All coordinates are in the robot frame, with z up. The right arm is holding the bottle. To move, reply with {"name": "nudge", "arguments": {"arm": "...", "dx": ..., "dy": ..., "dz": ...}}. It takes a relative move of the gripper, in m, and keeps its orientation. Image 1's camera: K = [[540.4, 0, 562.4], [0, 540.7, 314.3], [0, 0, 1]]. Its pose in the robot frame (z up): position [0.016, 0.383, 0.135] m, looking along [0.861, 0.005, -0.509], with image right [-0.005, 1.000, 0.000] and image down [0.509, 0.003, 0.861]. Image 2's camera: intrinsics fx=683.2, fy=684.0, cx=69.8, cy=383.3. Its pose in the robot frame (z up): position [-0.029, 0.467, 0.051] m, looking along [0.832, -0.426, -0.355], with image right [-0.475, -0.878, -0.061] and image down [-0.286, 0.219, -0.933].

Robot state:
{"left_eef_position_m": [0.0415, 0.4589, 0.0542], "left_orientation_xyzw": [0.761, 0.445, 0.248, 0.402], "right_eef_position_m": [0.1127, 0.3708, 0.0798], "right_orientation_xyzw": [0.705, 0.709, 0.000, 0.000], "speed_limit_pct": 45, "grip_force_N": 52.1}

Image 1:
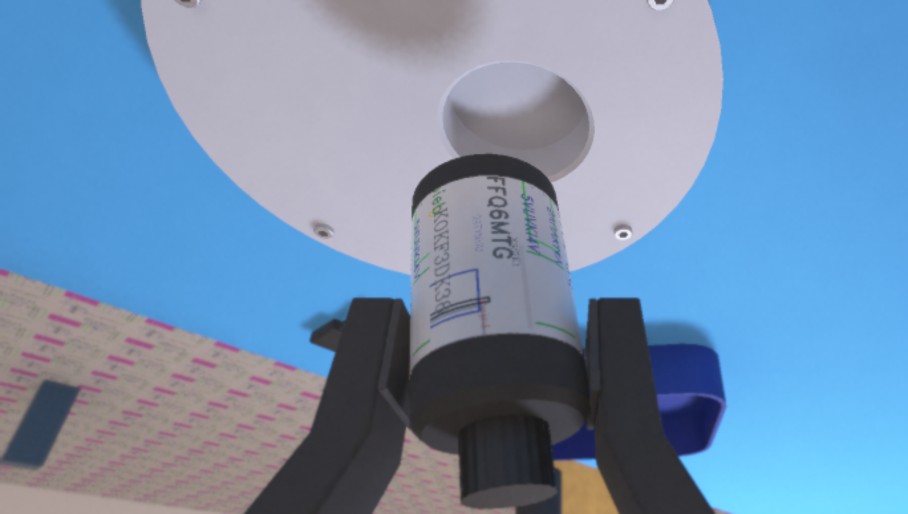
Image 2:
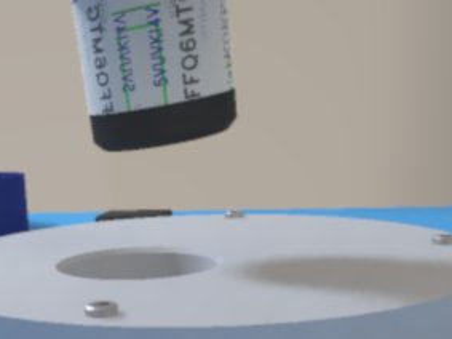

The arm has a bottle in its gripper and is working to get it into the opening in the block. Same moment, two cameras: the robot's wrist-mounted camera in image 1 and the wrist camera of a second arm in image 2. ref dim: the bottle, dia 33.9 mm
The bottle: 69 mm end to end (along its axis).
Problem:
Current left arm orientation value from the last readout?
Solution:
[0.761, 0.445, 0.248, 0.402]

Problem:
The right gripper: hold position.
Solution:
{"name": "nudge", "arguments": {"arm": "right", "dx": 0.0000, "dy": 0.0000, "dz": 0.0000}}
